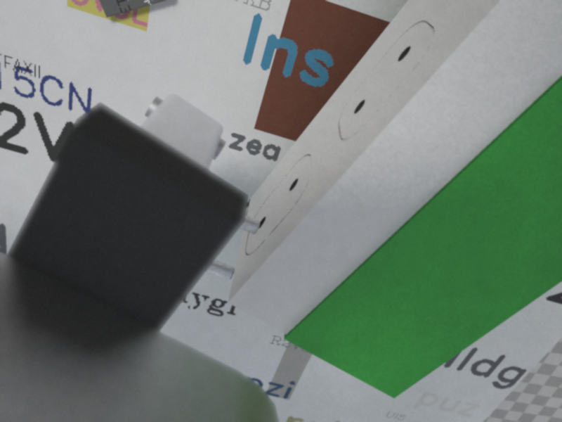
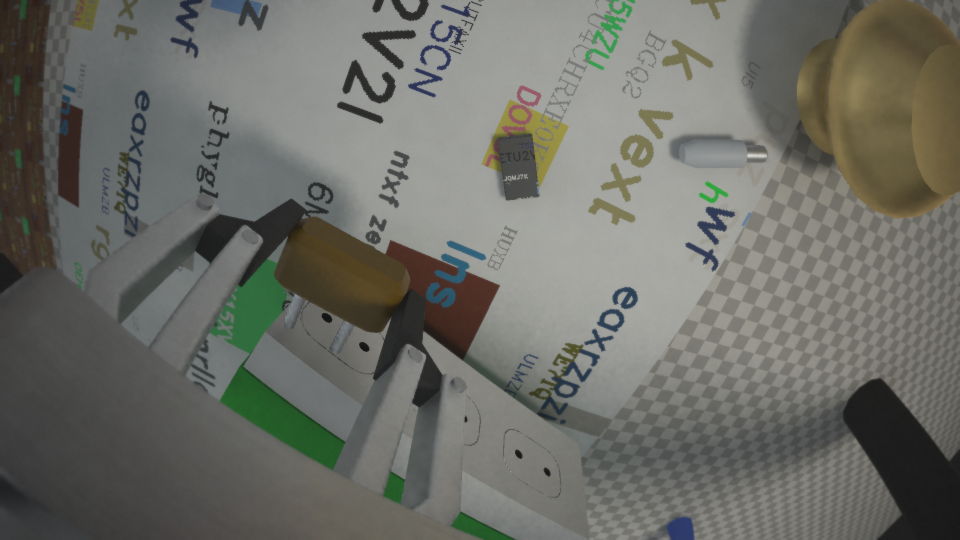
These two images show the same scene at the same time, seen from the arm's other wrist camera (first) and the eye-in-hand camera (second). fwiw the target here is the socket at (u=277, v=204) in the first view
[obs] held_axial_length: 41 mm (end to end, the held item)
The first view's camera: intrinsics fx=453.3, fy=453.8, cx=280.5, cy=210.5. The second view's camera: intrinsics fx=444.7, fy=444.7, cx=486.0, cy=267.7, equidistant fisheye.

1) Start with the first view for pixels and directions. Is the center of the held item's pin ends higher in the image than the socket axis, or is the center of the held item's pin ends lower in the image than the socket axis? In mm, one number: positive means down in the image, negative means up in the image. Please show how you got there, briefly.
Leading end at (244, 251), socket at (277, 204)
Gap along the axis ≈ 4.1 mm
Pushed straight in, it lands at (255, 258)
Its miss has a component of 57.4 px down in the image
Scale that way ≈ 3.04 px/mm
Offset = 57.4 / 3.04 = 18.9 mm
Final answer: +18.9
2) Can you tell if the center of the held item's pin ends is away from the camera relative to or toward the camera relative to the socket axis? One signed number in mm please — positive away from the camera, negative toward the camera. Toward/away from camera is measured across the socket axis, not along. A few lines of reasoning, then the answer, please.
The first view: leading end at (244, 251), socket at (277, 204)
The second view: leading end at (311, 338), socket at (345, 332)
Let g be the gap along the axis, d the offset away from the first view's camera, and s the offset downward in the first view
s ≈ 18.9 mm
In the first view it looks 0.6 mm out along the axis: 0.97 g + 0.26 d - 0.02 s = 0.6
In the second view it looks -8.1 mm across the axis (right is positive): -0.6 d - 0.8 s = -8.1
Solving: g = 4.1 mm, d = -11.7 mm
Final answer: -11.7
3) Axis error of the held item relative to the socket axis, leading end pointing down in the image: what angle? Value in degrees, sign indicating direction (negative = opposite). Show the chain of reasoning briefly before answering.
Leading end at (244, 251)
10 mm back along its center line: (215, 239)
If it were straight, that would be at (217, 235)
The difference has a component of 4.5 px down in the image
At about 3.27 px/mm, that's 4.5 / 3.27 = 1.4 mm
Its rear end leans asin(1.4 / 10) = 8° that way, so its leading end points up in the image
Final answer: -8
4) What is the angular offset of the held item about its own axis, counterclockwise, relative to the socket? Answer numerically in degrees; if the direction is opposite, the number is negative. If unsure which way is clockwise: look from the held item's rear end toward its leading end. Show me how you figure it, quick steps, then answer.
Across its leading end, its midline runs from (230, 278) to (260, 222)
Matched to the socket, that would run from (230, 276) to (260, 224)
So it's rolled about 5° counterclockwise
Final answer: +5
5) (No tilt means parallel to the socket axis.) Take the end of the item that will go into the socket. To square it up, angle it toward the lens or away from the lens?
Away from the lens
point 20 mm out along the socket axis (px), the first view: (228, 172)
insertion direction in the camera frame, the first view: [0.81, 0.51, 0.27]
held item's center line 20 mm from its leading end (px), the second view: (330, 297)
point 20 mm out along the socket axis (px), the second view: (372, 301)
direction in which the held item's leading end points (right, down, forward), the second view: [-0.53, 0.75, 0.38]
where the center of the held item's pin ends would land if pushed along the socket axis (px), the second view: (306, 344)
